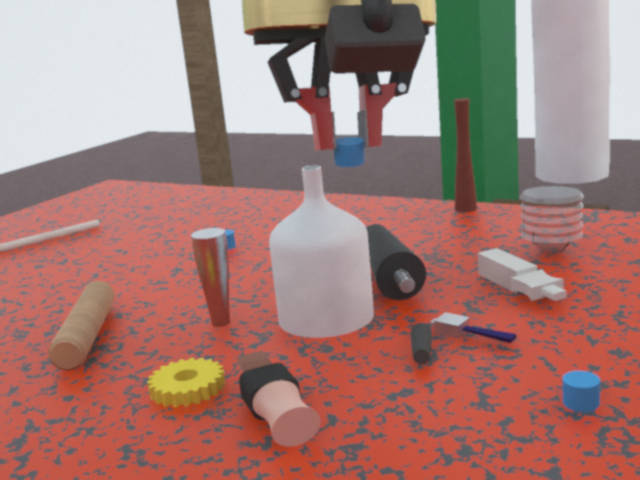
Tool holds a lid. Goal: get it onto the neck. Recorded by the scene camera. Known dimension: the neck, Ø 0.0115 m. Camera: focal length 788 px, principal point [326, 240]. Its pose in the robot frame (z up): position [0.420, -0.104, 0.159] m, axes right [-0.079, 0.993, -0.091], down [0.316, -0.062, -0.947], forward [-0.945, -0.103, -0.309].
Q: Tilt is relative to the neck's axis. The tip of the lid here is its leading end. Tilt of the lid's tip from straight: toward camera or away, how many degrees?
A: Away, 5°
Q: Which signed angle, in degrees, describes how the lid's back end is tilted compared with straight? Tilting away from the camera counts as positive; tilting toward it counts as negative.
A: -5°
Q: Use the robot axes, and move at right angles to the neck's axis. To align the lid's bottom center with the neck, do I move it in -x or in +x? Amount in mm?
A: Hard to tell from this view: probably between 23 mm -x and 12 mm -x. I'd look again from closer, or from another side.
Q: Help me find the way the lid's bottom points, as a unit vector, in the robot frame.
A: [-0.09, -0.05, -1.00]
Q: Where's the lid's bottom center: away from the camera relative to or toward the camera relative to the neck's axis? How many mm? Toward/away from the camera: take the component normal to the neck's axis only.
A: Hard to tell from this view: probably between 30 mm toward and 18 mm toward. I'd look again from closer, or from another side.
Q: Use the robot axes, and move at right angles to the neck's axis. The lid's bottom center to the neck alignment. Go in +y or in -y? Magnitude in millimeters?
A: 25 mm -y
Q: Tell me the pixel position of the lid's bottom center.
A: [349, 162]
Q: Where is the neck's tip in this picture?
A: [311, 167]
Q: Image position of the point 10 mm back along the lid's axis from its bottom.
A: [348, 145]
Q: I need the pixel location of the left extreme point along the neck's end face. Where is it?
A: [301, 168]
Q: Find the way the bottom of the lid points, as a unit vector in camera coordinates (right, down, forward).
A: [0.05, 0.92, 0.39]
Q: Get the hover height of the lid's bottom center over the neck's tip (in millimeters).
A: 6
